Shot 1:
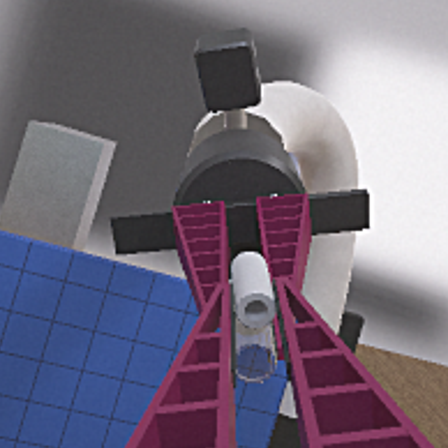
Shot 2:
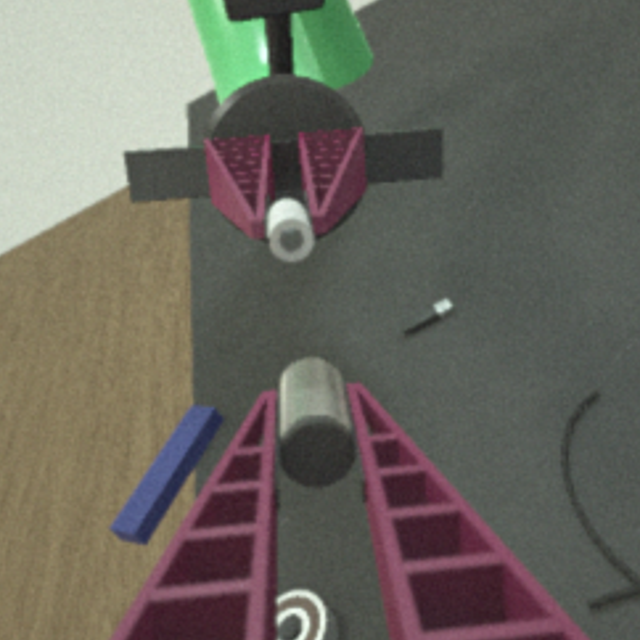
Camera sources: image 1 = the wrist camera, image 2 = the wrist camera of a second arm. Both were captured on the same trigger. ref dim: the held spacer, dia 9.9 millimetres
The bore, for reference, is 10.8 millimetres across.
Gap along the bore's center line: 4.6 mm
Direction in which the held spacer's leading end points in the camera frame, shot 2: [0.11, 0.28, -0.95]
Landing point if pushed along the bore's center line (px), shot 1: [248, 261]
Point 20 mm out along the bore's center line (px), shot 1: [256, 408]
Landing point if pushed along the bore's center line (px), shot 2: [291, 245]
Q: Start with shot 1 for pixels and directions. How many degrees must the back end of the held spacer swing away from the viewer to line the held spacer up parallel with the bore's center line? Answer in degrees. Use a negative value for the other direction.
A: 0
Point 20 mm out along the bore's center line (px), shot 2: [308, 351]
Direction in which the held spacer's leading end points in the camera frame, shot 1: [-0.10, -0.27, 0.96]
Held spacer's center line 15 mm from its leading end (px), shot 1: [253, 293]
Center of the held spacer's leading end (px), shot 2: [291, 240]
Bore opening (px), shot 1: [253, 364]
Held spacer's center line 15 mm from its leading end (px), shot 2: [288, 225]
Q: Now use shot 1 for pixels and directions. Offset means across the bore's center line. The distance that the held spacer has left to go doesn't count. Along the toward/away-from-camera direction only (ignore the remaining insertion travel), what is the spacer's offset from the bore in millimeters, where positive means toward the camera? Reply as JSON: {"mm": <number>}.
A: {"mm": 33.7}
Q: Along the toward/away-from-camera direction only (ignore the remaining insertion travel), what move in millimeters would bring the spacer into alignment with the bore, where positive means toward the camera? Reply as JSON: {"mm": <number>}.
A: {"mm": -33.7}
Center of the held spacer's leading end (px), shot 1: [248, 268]
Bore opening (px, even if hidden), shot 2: [311, 385]
